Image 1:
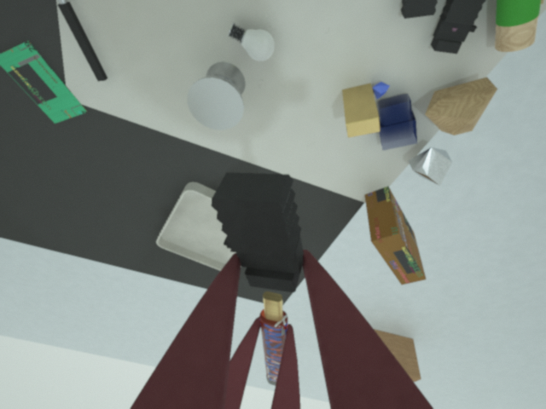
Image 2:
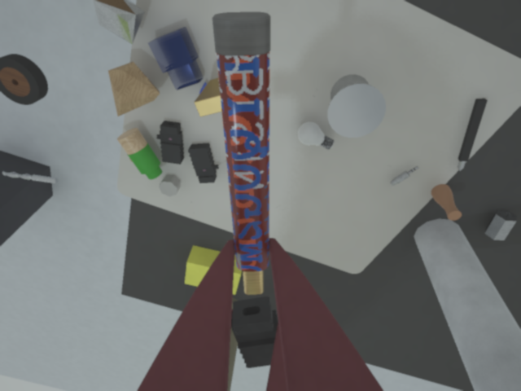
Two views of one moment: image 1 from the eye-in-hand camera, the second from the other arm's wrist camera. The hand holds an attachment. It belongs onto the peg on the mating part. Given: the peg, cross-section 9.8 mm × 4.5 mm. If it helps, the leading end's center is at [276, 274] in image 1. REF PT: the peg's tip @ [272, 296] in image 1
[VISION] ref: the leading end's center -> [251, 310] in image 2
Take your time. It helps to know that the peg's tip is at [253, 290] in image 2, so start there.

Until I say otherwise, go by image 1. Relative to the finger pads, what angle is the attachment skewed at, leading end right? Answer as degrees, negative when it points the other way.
8

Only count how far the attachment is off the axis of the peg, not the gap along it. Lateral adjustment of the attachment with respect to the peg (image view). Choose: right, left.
Left

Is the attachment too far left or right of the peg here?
right

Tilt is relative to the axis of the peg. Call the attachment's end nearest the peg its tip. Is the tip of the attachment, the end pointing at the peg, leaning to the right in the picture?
Yes

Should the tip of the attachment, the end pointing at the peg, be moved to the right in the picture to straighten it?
No

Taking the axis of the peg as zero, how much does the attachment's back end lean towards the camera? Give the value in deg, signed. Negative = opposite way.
-2

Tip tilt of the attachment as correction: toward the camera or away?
As correction, the tip should be tilted 2° away from the camera.

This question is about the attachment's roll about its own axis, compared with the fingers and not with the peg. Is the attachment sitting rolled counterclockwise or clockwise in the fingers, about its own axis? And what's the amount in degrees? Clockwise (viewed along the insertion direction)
17 degrees clockwise
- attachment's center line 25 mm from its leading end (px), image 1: [265, 238]
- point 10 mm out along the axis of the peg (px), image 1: [272, 285]
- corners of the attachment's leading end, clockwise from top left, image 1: [259, 257], [302, 262], [295, 293], [248, 286]
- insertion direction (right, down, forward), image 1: [0.02, 0.70, 0.71]
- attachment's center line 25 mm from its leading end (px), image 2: [258, 333]
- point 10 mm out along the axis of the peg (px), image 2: [254, 301]
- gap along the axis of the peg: 19.4 mm
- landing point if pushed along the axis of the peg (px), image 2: [250, 289]
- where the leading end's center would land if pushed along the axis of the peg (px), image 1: [276, 296]
